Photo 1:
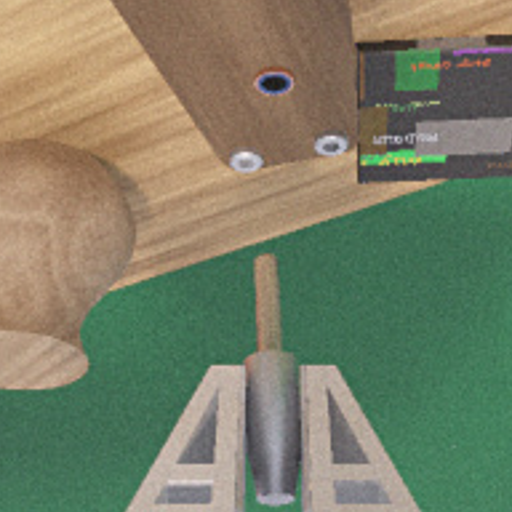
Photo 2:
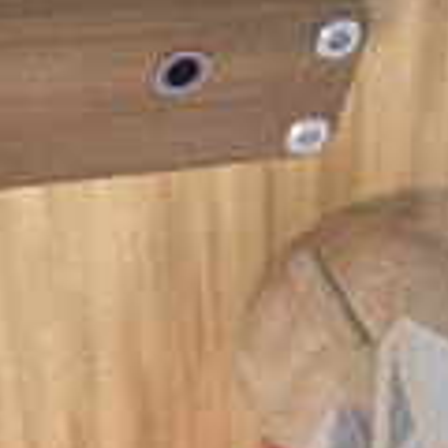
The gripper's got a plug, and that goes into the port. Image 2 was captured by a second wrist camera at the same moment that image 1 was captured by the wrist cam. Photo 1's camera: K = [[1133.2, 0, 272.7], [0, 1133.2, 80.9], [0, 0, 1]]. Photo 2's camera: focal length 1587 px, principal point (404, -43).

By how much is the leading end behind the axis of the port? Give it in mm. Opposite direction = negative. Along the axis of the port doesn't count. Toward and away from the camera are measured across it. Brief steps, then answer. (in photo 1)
Photo 1: leading end at (266, 257), port at (274, 83)
Photo 2: leading end at (301, 257), port at (182, 72)
Let g be the gap along the axis, d the offset away from photo 1's camera, and s the offset to the right in photo 1
s ≈ -1.8 mm
In photo 1 it looks 28.8 mm out along the axis: 0.8 g + 0.6 d = 28.8
In photo 2 it looks 2.0 mm across the axis (right is positive): 0.63 d + 0.78 s = 2.0
Solving: g = 31.9 mm, d = 5.4 mm
Answer: +5.4
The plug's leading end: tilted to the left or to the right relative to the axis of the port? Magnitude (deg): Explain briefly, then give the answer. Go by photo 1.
Leading end at (266, 257)
30 mm back along its center line: (273, 437)
If it were straight, that would be at (268, 436)
The difference has a component of 5.8 px to the right
At about 6.68 px/mm, that's 5.8 / 6.68 = 0.9 mm
Its rear end leans asin(0.9 / 30) = 2° that way, so its leading end points to the left
Answer: Left, 2 degrees
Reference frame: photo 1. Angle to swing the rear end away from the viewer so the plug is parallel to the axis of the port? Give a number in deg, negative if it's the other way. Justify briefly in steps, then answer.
If it were straight, the plug would be seen about 62° from end-on
It's seen about 63° from end-on
Its rear end leans 63 - 62 = 1° away from the viewer, so its leading end points toward the viewer
Answer: -1
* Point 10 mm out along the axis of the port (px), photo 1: (275, 129)
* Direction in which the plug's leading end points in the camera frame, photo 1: [-0.04, -0.81, 0.59]
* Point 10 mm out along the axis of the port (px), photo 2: (208, 121)
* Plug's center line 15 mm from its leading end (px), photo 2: (356, 348)
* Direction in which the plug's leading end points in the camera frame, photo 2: [-0.46, -0.55, 0.69]
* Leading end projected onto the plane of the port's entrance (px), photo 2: (208, 90)
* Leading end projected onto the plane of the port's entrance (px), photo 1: (264, 101)
